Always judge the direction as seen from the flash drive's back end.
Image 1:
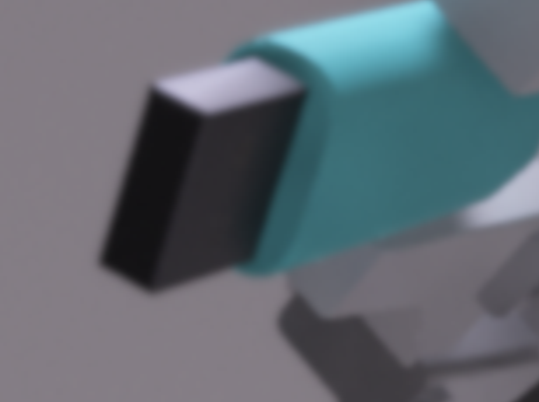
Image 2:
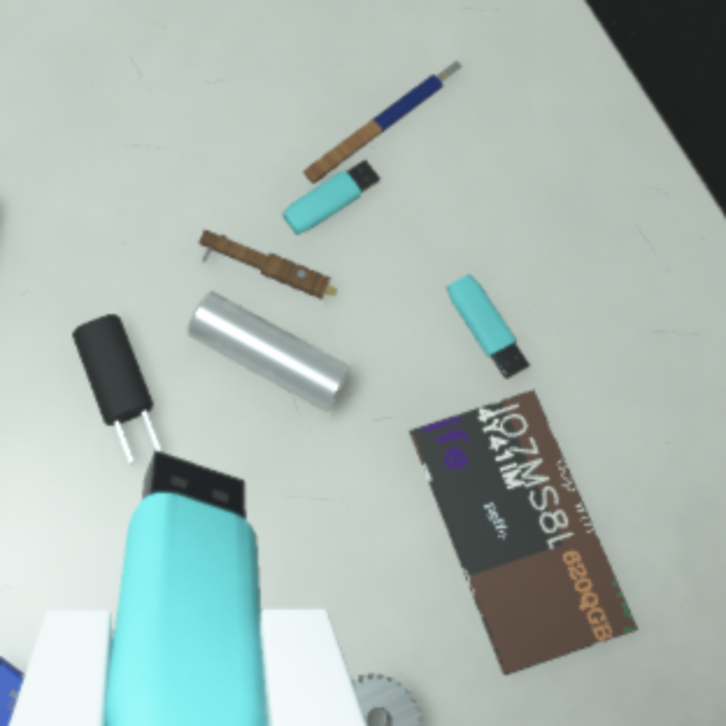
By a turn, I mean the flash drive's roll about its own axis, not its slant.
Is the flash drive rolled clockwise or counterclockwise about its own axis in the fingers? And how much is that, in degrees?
20 deg clockwise
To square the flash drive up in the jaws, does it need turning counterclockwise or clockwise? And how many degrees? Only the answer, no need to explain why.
20 deg counterclockwise
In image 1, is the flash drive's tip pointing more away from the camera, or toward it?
Toward
